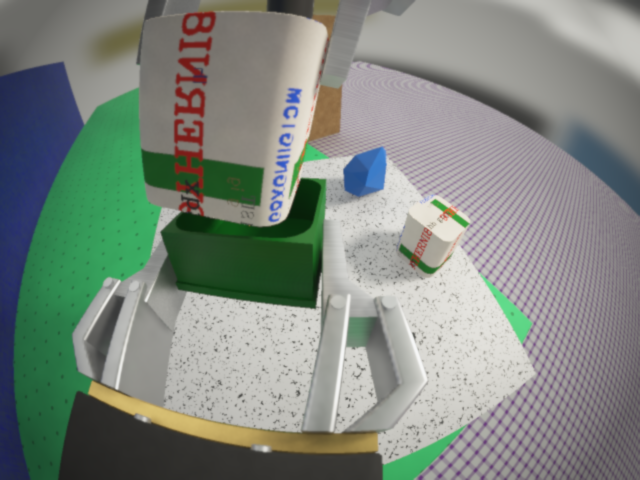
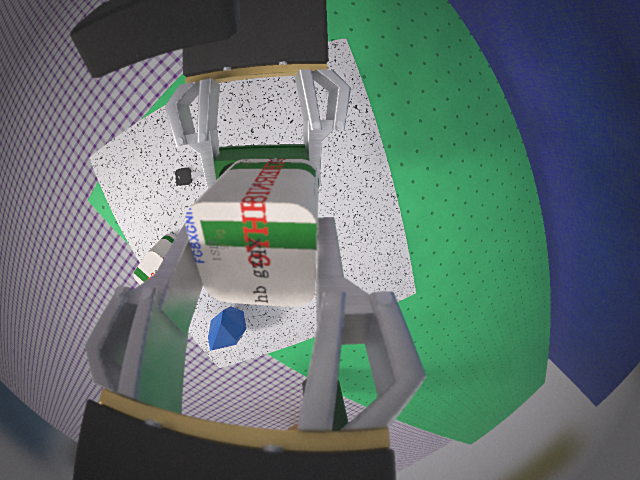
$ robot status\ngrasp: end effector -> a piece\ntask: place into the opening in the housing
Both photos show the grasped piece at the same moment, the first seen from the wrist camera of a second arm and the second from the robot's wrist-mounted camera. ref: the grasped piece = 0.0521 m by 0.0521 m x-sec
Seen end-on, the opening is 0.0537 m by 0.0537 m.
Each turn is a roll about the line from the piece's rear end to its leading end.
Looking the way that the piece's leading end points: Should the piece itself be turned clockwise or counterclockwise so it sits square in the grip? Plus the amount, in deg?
4° counterclockwise
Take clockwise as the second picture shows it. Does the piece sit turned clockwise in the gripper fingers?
Yes
